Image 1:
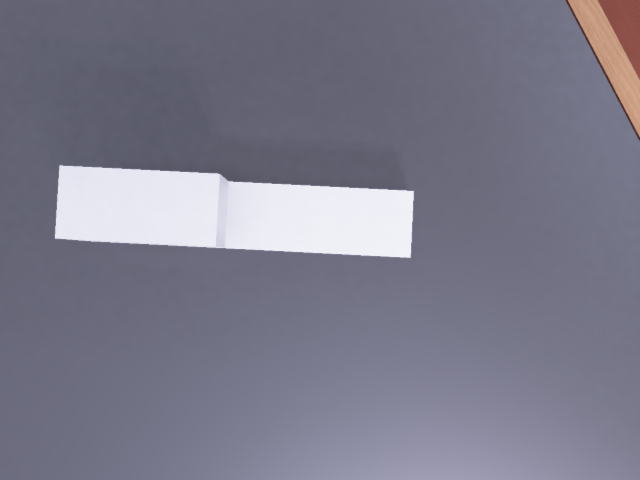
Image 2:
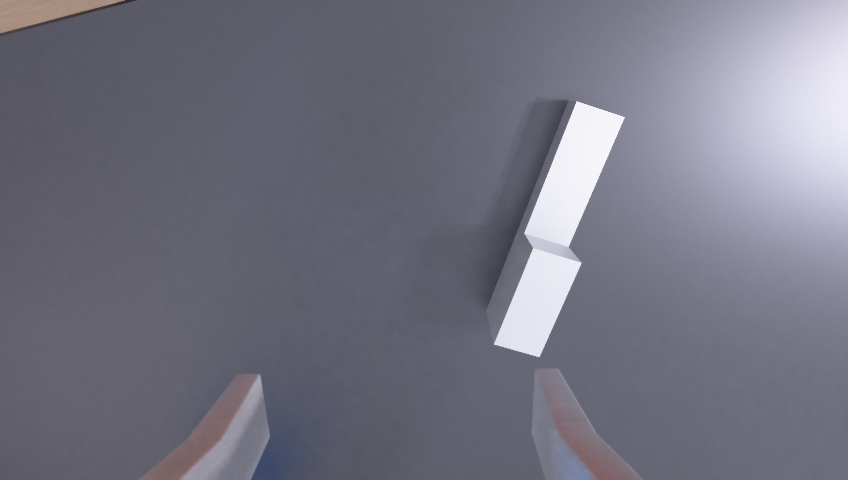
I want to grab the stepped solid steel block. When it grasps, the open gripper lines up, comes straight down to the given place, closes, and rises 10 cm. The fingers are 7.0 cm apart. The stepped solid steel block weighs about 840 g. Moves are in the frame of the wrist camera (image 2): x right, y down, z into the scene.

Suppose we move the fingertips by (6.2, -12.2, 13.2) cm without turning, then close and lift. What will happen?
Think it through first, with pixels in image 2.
Open fingertips: (461, 93) and (592, 89)
Their height above the table: 1.8 cm
Way in: clear.
Between the pads: nothing. They close 0.2 cm short of it.
Answer: The fingers miss it, and close on air.

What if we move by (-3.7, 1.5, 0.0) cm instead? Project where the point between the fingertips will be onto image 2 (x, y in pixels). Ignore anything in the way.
(257, 460)

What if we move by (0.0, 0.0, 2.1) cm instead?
(402, 380)

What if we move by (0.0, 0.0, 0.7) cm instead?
(399, 393)

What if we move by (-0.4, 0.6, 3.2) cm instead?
(391, 389)
